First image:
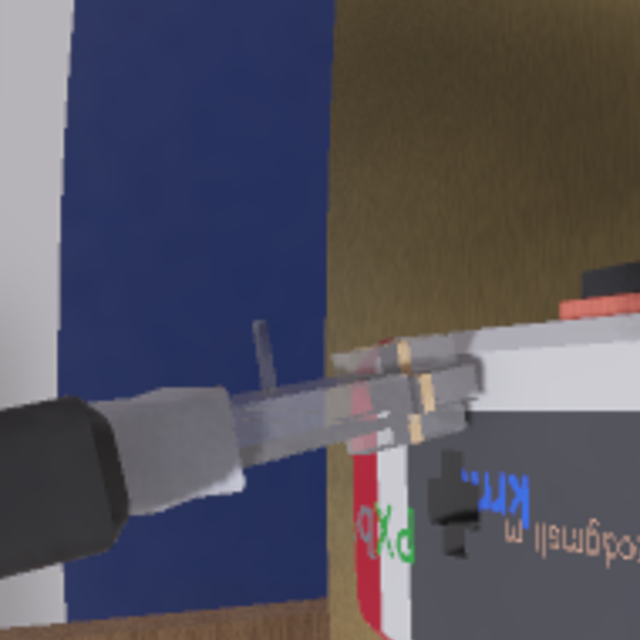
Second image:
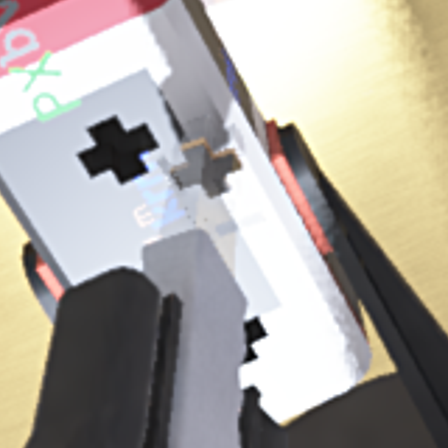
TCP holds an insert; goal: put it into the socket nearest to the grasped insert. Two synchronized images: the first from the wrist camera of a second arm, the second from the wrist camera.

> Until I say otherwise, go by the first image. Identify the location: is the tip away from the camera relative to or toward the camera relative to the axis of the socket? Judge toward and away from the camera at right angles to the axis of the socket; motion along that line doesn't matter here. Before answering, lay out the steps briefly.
The first image: tip at (450, 381), socket at (453, 503)
The second image: tip at (209, 141), socket at (118, 150)
Let g be the gap along the axis, d the offset away from the first image's camera, and s the offset downward in the first image
s ≈ -10.3 mm
In the first image it looks -0.4 mm out along the axis: 0.88 g + 0.48 d + 0.03 s = -0.4
In the second image it looks -0.7 mm out along the axis: 0.51 g - 0.75 d + 0.41 s = -0.7
Solving: g = 1.8 mm, d = -3.5 mm
So: Toward

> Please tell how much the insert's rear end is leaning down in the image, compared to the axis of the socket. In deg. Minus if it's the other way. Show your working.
Tip at (450, 381)
20 mm back along its center line: (232, 429)
If it were straight, that would be at (219, 383)
The difference has a component of 47.3 px down in the image
At about 13.44 px/mm, that's 47.3 / 13.44 = 3.5 mm
Its rear end leans asin(3.5 / 20) = 10° that way, so its tip points up in the image
So: +10

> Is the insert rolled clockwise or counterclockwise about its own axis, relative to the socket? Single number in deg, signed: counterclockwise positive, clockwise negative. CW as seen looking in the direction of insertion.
-1

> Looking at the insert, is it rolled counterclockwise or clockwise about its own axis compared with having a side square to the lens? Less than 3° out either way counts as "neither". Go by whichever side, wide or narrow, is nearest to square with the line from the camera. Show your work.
Across its tip, its midline runs from (443, 336) to (457, 426)
Square to the camera, that would run from (440, 336) to (460, 426)
So it's rolled about 7° clockwise
So: Clockwise

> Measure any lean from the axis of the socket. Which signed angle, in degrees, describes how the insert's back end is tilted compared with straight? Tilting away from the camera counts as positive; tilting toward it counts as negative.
-5°

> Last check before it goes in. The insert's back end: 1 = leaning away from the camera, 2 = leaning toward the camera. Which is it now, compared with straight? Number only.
2
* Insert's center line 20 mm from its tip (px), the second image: (197, 259)
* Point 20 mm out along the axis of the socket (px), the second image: (118, 246)
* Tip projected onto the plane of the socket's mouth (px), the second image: (208, 134)
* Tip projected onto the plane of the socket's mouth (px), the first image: (468, 381)
